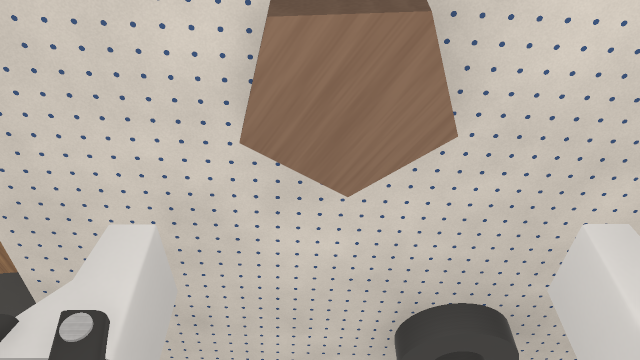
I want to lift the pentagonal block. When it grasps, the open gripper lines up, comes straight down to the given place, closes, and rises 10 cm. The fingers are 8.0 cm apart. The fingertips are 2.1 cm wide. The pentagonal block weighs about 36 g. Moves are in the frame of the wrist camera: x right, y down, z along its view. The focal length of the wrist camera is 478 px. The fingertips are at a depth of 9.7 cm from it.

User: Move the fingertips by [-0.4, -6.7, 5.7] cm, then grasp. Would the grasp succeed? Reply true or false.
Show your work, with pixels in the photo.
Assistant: Open fingertips: [212, 22] and [461, 22]
Their height above the table: 0.7 cm
Way in: clear.
The fingers overlap it by 0.7 cm from their tips.
Width at the pads: 5.8 cm
Once gripped, the pads press on it about 20° from head-on.
Weight: about 36 g
Center of mass: [347, 99], 2.8 cm horizontally from the middle of where it's gripped
The pads can hold that.
Answer: true

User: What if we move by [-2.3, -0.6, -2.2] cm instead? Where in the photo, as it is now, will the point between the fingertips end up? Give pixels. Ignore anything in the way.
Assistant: [233, 244]

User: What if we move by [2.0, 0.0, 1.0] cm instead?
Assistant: [451, 253]
